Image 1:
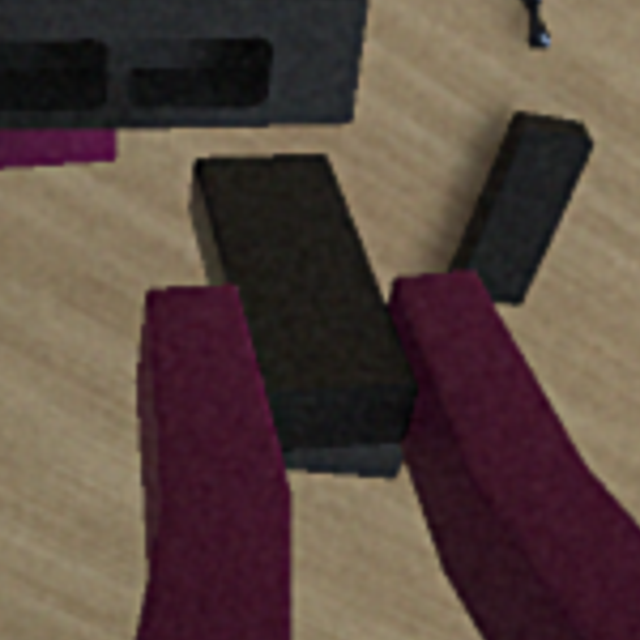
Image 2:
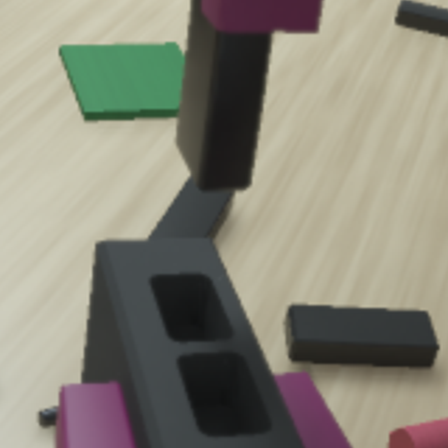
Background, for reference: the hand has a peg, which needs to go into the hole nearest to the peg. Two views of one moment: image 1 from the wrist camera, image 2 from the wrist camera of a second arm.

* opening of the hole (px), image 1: (201, 73)
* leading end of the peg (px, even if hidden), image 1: (256, 178)
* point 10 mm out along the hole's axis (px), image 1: (213, 119)
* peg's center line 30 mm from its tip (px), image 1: (317, 365)
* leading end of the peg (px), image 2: (210, 170)
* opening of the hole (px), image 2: (190, 306)
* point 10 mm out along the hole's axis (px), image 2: (199, 247)
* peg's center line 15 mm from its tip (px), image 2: (224, 67)
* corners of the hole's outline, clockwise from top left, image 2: (146, 274), (208, 272), (237, 339), (169, 343)
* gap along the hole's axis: 20 mm
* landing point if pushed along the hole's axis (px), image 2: (192, 292)
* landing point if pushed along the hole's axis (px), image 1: (228, 81)
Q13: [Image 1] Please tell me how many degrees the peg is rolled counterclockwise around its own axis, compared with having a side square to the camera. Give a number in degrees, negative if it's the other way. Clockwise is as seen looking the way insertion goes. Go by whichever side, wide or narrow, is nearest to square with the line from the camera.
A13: -21.0
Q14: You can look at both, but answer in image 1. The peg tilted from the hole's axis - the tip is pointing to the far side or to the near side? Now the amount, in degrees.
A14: near side, 1.3°
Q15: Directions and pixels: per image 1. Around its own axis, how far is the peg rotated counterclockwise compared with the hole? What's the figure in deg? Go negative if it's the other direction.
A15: -0.5
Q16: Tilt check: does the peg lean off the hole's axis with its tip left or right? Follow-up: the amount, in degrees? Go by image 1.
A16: left, 1.1°
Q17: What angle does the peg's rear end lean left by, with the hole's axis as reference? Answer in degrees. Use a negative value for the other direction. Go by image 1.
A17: -1.1
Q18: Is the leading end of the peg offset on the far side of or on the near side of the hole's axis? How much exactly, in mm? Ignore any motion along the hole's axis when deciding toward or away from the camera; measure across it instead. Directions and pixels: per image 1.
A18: far side, 2 mm
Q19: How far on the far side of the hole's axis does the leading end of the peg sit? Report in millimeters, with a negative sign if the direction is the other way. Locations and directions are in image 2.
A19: 3
